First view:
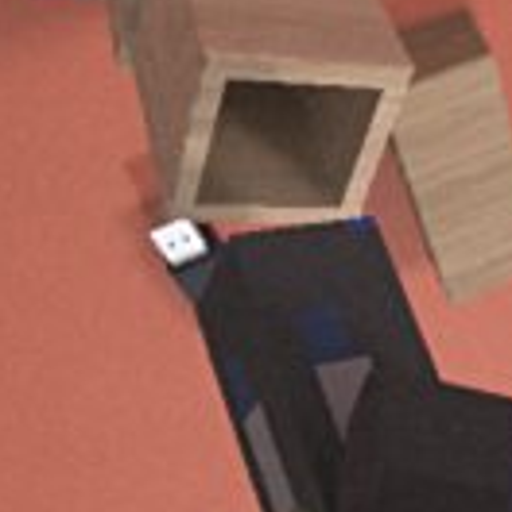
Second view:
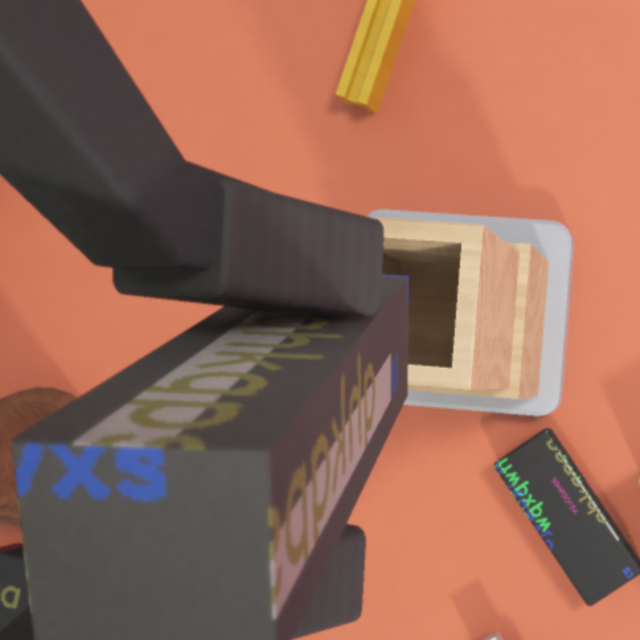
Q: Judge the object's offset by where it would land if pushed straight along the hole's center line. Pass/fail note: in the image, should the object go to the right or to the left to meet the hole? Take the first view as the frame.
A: To the right

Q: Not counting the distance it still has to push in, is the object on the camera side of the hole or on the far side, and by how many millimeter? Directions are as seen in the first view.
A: On the far side, 4.2 mm.

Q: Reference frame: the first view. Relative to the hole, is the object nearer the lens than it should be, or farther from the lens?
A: Farther

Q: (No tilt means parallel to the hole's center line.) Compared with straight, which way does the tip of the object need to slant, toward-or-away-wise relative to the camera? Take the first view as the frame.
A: Away from the camera

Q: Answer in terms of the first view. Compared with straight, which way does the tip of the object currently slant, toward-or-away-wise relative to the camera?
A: Toward the camera
